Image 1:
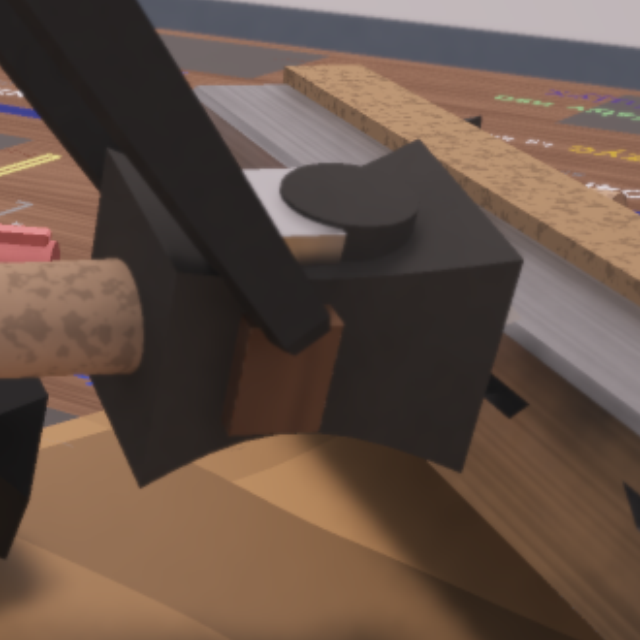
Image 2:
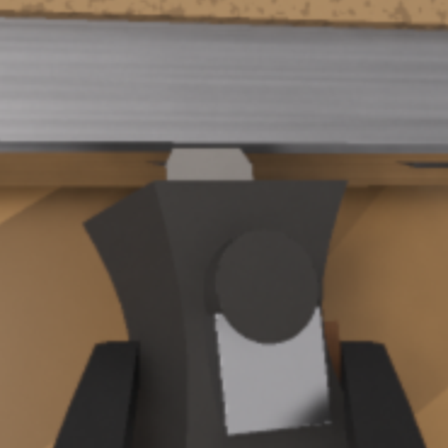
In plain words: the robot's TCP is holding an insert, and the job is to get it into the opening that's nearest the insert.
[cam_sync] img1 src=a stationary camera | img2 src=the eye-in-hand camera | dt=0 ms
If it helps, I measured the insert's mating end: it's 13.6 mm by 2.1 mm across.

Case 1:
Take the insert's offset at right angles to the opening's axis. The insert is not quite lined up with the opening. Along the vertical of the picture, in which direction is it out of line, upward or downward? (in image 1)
Upward
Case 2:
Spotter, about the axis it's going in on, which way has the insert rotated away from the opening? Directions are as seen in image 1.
Clockwise
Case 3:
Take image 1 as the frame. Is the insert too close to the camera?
Yes.
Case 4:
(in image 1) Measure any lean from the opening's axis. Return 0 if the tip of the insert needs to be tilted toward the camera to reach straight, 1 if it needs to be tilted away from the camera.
0
